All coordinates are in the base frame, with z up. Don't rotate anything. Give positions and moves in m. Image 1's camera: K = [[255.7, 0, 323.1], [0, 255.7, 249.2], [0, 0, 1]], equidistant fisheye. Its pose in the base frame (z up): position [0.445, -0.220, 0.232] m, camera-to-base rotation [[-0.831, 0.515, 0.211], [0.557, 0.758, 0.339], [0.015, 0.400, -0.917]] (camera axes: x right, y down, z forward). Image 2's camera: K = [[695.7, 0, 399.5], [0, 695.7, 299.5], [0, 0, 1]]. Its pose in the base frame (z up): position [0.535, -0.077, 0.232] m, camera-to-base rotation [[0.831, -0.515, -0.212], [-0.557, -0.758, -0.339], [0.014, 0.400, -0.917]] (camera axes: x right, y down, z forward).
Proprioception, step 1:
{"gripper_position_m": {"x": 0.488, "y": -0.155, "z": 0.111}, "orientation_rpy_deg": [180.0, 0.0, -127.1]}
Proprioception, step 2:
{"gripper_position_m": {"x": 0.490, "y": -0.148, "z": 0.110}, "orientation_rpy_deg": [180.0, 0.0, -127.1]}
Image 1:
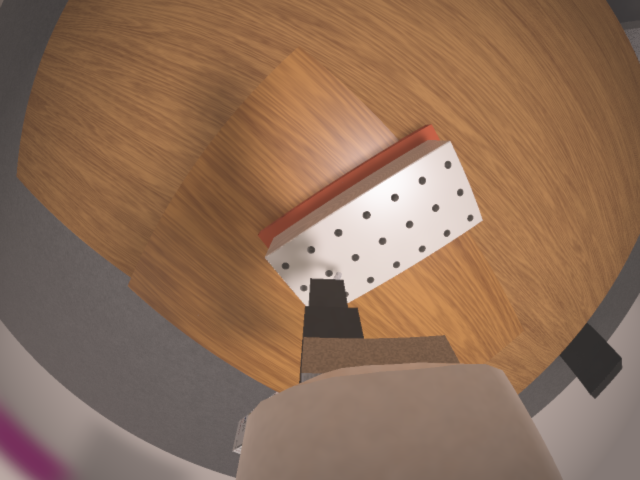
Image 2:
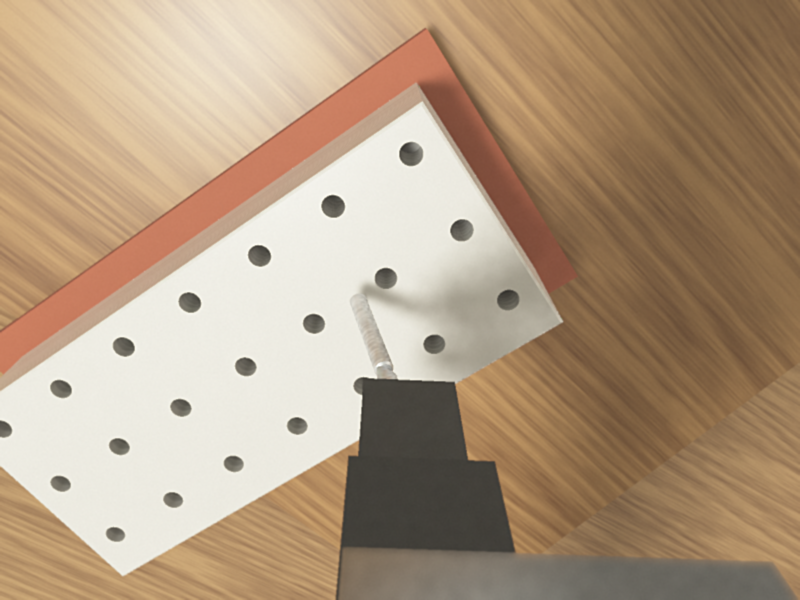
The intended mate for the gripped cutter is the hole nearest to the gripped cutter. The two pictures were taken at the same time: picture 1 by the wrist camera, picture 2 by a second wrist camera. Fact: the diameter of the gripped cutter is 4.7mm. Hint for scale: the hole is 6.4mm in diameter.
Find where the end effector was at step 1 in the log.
{"x": 0.488, "y": -0.155, "z": 0.111}
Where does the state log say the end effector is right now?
{"x": 0.490, "y": -0.148, "z": 0.110}
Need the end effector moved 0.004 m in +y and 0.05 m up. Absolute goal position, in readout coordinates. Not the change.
{"x": 0.490, "y": -0.144, "z": 0.160}
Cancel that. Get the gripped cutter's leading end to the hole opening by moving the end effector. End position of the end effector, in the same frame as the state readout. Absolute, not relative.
{"x": 0.498, "y": -0.150, "z": 0.103}
